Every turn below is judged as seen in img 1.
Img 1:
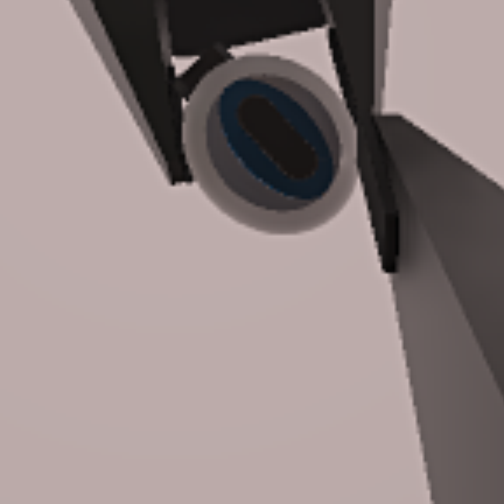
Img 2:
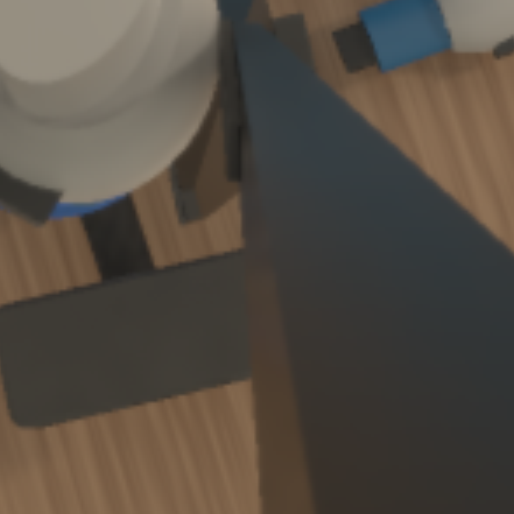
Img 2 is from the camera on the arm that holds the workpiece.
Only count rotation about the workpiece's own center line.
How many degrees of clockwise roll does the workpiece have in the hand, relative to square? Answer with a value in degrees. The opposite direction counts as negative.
-30
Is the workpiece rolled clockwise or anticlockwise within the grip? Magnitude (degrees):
Anticlockwise, 30°
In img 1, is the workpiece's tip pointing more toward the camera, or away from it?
Toward
